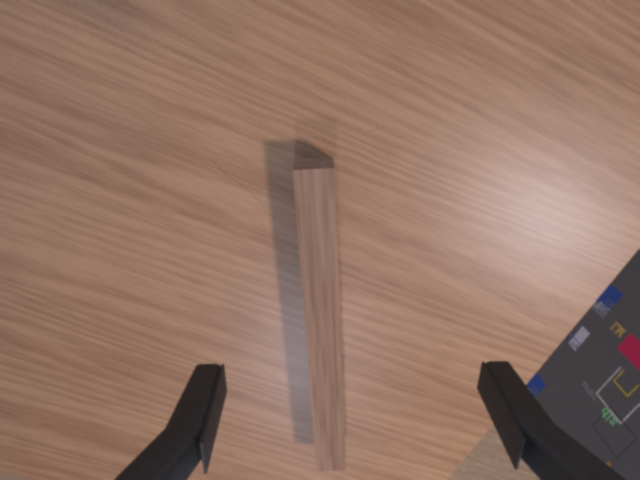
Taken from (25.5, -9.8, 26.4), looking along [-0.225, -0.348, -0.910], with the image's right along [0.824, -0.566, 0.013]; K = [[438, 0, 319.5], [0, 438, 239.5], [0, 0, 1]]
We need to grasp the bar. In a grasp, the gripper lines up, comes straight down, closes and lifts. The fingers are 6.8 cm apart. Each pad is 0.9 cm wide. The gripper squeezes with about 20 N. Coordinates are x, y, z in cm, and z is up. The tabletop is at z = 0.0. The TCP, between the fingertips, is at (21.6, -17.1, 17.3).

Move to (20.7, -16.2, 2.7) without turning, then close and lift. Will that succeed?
No

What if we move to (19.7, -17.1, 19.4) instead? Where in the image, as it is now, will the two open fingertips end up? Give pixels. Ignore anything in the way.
(144, 479) and (435, 476)

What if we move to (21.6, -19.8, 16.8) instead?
(285, 422) and (511, 419)

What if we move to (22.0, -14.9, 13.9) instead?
(210, 253) and (423, 252)
